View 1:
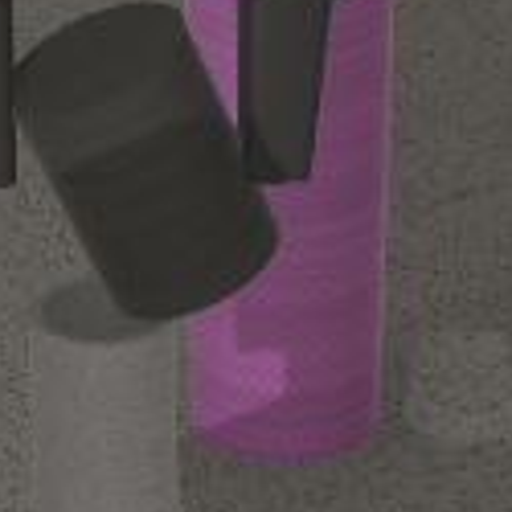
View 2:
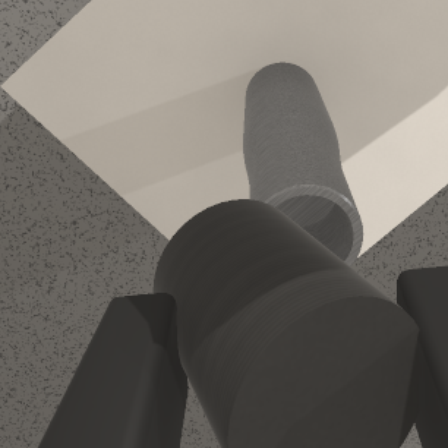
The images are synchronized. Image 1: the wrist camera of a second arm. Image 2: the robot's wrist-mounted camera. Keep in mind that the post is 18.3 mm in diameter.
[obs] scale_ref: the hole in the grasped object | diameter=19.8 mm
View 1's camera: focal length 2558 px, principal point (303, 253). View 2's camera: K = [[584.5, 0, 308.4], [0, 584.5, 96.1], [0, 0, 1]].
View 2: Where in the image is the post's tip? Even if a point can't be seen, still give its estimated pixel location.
(306, 238)

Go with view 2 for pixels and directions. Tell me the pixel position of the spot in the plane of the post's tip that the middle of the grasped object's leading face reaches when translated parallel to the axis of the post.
(233, 254)

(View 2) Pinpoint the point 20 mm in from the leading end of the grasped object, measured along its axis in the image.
(290, 346)

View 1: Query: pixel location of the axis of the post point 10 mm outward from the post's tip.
(99, 238)

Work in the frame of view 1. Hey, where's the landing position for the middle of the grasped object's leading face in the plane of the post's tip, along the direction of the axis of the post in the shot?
(194, 300)

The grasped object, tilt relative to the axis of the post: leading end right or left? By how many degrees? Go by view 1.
22 deg right

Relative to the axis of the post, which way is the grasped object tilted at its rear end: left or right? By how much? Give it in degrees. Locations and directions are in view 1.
22 deg left

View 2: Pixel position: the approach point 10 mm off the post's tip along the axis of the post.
(312, 273)

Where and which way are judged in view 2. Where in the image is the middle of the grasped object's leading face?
(232, 274)

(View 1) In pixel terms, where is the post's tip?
(101, 309)

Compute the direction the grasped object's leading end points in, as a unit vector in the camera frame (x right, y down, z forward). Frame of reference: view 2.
[-0.46, -0.16, 0.87]

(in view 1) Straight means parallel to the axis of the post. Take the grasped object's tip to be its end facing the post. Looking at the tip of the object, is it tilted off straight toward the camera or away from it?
Away

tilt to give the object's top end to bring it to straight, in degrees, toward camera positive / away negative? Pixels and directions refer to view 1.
-4°

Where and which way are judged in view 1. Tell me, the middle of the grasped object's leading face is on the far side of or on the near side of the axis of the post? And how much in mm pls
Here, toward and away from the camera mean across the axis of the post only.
1.9 mm to the far side

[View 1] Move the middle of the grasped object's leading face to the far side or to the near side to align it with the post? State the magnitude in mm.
1.9 mm to the near side

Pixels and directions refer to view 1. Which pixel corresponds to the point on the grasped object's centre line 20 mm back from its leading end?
(130, 132)

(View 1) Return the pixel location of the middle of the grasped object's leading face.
(194, 261)

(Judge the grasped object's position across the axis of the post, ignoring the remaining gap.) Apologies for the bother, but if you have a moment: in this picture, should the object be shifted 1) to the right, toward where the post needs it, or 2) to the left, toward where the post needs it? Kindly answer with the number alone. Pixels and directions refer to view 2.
1

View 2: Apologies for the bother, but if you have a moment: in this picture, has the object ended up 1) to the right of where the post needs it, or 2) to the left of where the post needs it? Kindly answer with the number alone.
2
